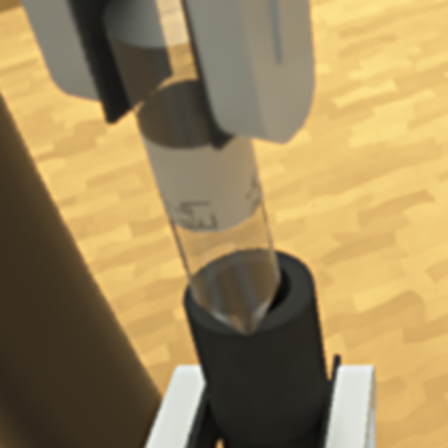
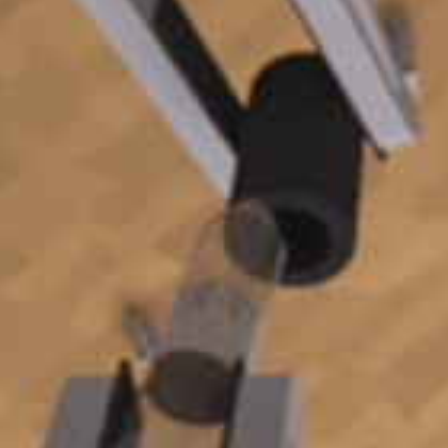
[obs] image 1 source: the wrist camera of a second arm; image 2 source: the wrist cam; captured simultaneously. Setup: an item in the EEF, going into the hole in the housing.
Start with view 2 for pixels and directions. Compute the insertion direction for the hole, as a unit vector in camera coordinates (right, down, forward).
[-0.01, -0.65, 0.76]

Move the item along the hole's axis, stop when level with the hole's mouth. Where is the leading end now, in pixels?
(256, 203)

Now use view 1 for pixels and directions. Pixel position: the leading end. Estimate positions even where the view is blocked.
(247, 326)

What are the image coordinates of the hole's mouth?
(249, 288)

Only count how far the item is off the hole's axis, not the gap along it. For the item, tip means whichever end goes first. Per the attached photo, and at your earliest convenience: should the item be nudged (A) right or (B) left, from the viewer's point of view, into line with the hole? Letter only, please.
A

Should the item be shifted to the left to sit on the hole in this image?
No

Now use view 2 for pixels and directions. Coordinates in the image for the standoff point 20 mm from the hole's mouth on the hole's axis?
(273, 359)

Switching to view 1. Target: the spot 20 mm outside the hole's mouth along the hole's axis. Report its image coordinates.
(222, 159)

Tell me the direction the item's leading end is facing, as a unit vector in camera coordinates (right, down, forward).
[-0.03, 0.65, 0.76]

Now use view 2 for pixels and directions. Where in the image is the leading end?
(256, 205)

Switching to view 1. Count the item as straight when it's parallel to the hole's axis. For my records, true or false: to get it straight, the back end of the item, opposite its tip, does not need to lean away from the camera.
False

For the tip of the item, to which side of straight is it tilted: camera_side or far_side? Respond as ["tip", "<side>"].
["tip", "far_side"]

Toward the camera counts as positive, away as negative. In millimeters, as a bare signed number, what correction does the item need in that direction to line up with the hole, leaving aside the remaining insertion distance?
-6.8

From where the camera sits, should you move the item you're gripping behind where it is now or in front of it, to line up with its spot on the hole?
Behind

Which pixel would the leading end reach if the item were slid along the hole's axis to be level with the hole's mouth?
(247, 328)

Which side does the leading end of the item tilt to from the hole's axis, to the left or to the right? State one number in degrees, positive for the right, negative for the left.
1.4

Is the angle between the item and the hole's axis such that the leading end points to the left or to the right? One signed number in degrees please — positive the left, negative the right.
-1.4

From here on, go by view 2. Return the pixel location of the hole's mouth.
(289, 241)

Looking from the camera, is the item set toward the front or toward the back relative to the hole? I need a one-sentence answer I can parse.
It is set toward the front.
